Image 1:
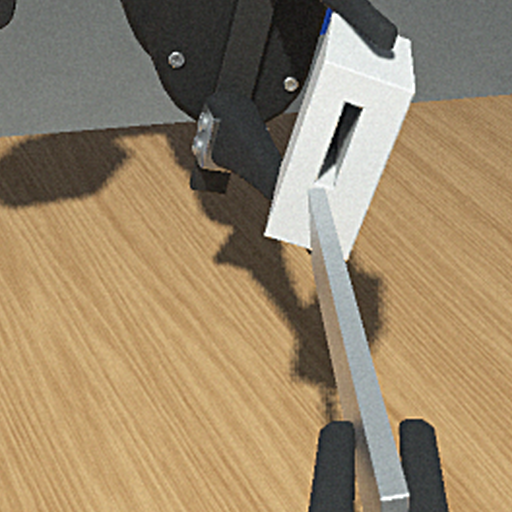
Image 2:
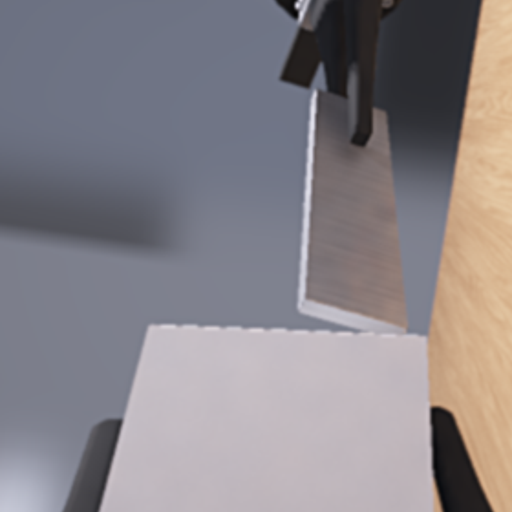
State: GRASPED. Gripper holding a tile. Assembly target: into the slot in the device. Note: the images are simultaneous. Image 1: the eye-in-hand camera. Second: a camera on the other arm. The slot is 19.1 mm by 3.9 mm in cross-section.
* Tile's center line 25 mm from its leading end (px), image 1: (334, 297)
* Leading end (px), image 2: (353, 320)
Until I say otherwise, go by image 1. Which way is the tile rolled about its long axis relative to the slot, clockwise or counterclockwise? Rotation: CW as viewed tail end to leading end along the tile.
Counterclockwise
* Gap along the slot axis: 9 mm
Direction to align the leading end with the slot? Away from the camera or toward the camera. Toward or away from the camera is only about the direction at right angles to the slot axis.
Toward
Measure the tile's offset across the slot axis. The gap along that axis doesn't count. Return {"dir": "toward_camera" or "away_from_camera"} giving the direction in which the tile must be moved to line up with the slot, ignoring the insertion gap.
{"dir": "toward_camera"}
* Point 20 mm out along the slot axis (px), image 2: (273, 266)
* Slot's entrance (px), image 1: (339, 146)
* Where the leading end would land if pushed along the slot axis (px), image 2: (351, 366)
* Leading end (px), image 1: (317, 227)
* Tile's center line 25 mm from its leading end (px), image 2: (351, 233)
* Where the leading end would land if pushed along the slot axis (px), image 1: (320, 206)
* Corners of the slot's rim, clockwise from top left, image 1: (345, 103), (363, 109), (333, 188), (315, 183)
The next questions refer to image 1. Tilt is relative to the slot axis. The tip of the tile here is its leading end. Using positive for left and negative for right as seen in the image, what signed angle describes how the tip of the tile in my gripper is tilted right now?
11°
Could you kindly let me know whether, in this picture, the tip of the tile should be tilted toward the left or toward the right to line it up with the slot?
The tip should be tilted toward the right.
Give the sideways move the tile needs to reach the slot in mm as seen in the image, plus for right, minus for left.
+2 mm
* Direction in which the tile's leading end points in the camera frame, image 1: [-0.21, -0.48, 0.85]
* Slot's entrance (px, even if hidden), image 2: (260, 359)
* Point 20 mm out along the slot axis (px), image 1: (334, 190)
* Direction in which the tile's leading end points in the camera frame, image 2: [-0.02, 0.58, -0.82]
